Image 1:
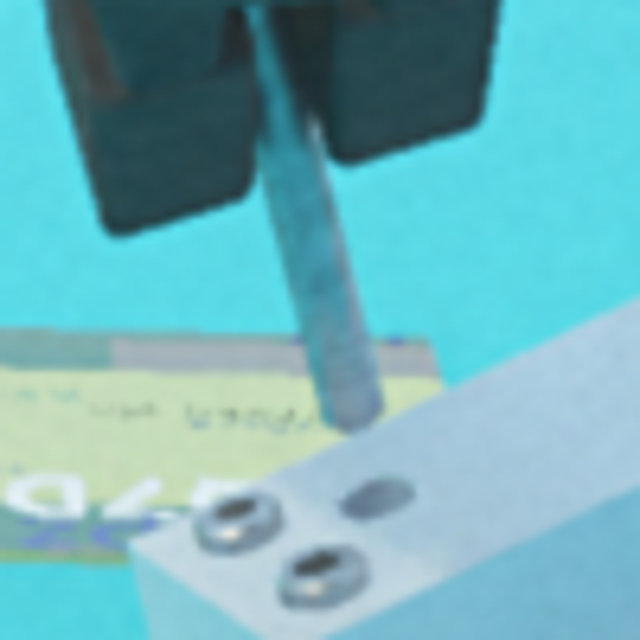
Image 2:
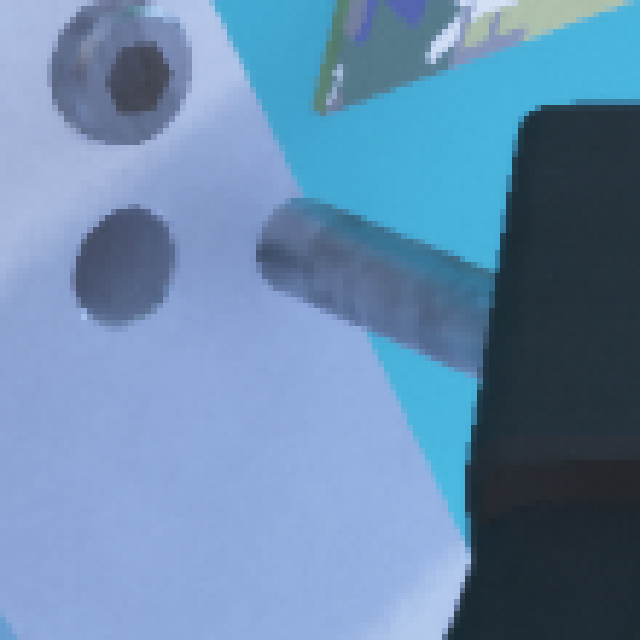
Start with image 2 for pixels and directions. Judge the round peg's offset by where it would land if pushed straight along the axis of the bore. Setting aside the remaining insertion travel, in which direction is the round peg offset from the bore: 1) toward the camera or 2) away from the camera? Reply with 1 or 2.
2
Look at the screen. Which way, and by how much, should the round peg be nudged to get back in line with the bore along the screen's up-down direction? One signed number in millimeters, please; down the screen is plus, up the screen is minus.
+3.8 mm
